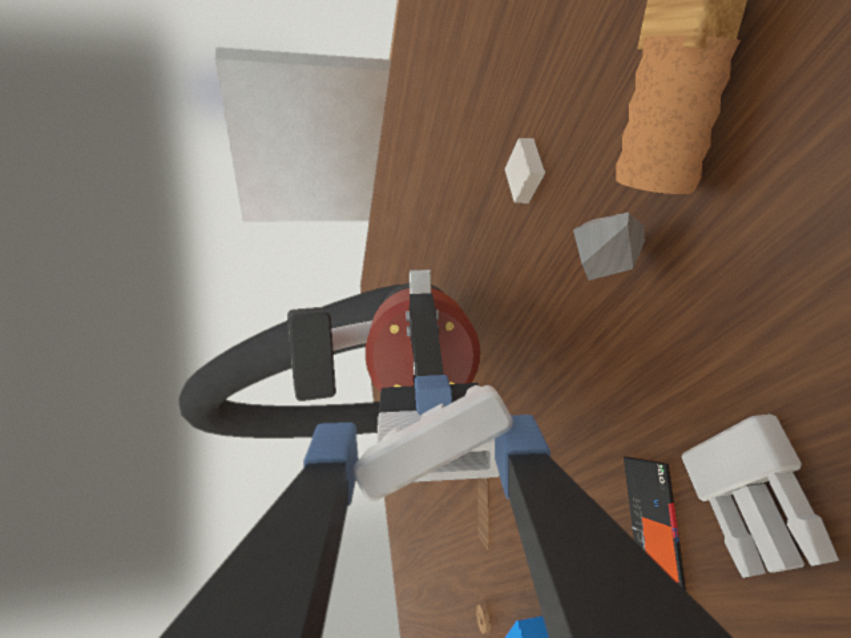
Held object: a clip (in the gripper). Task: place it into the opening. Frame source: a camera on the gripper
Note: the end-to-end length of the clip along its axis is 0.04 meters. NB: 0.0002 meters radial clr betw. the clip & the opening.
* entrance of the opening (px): (438, 462)
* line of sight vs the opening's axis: 32.6°
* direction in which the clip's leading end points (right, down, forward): [0.06, 0.03, 1.00]

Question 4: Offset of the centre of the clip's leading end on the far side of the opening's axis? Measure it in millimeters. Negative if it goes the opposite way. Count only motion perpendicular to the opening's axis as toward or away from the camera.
-20.3
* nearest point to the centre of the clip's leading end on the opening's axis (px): (440, 477)
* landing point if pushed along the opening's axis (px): (435, 406)

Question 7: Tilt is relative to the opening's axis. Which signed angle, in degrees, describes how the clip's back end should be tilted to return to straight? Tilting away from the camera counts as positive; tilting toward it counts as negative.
+19.0°

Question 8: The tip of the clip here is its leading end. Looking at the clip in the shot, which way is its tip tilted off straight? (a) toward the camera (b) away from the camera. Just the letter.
b
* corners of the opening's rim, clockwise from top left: (385, 456), (490, 450), (490, 469), (386, 475)
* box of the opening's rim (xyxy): [385, 450, 490, 475]
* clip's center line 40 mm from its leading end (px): (431, 447)

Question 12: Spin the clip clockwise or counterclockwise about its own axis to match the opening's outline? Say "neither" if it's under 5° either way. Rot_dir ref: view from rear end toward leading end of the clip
clockwise

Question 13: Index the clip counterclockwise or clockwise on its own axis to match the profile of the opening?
clockwise

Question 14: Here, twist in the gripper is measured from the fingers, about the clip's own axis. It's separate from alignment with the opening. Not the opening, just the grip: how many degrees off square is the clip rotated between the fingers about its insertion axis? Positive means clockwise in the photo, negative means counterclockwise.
-26.0°

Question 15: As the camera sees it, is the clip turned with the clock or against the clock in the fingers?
against
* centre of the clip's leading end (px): (437, 418)

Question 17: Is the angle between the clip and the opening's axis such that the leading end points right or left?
right

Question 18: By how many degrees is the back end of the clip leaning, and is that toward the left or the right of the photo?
3.4°, toward the left.
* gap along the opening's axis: 8.1 mm
